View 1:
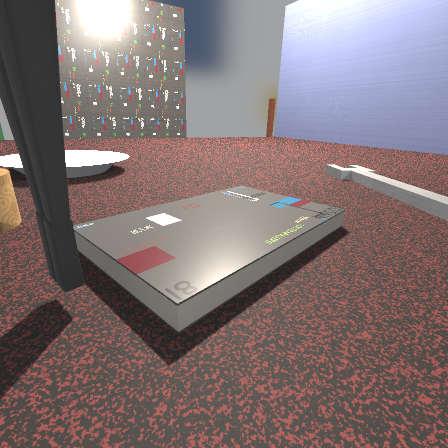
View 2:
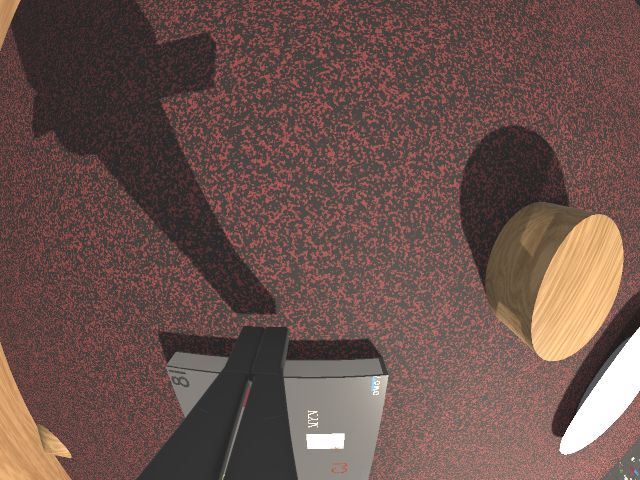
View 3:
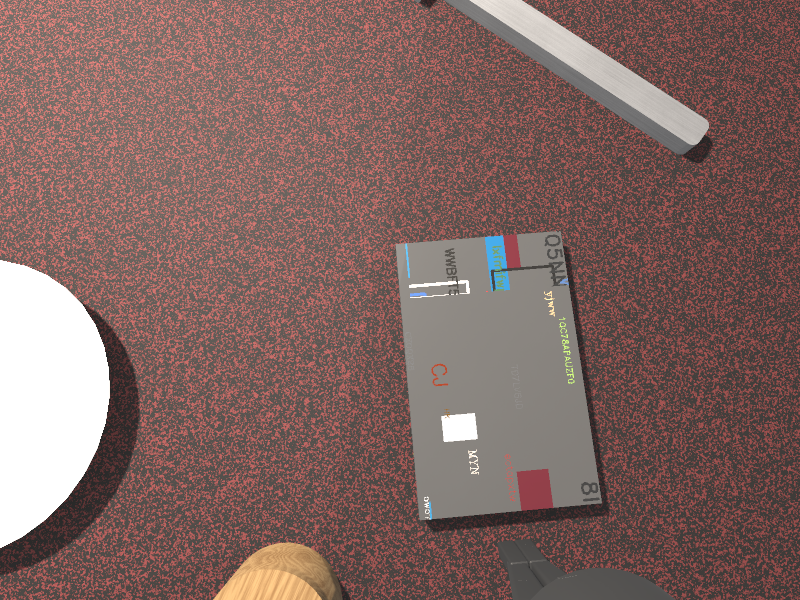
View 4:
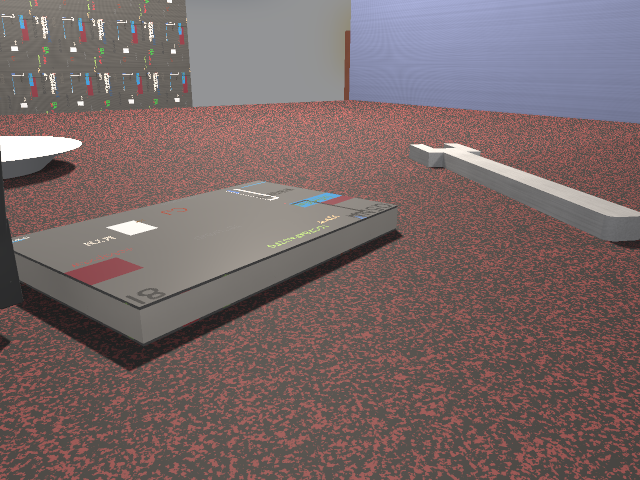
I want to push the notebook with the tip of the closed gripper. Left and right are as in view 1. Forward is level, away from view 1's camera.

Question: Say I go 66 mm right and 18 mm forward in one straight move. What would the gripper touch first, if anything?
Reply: The notebook
